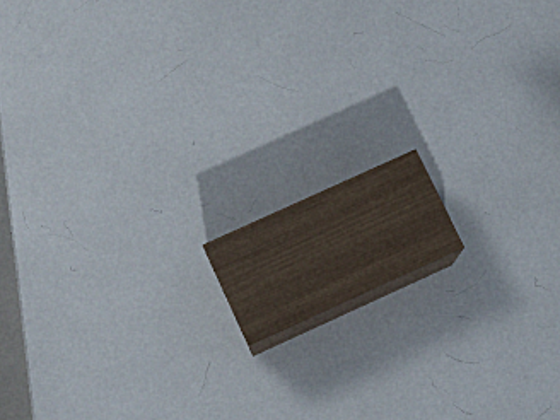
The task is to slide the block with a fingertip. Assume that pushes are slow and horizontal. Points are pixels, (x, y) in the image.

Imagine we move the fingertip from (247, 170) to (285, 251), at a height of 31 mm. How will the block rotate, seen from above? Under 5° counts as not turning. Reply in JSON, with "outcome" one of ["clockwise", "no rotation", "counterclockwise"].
{"outcome": "counterclockwise"}
